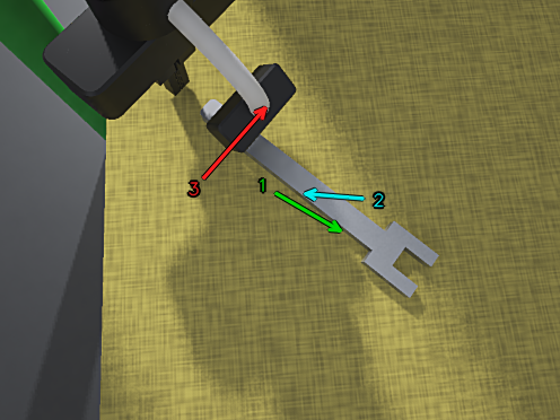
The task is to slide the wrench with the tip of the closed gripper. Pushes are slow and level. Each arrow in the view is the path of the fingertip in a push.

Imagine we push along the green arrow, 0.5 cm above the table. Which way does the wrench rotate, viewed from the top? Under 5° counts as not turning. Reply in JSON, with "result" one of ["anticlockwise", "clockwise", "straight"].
{"result": "straight"}
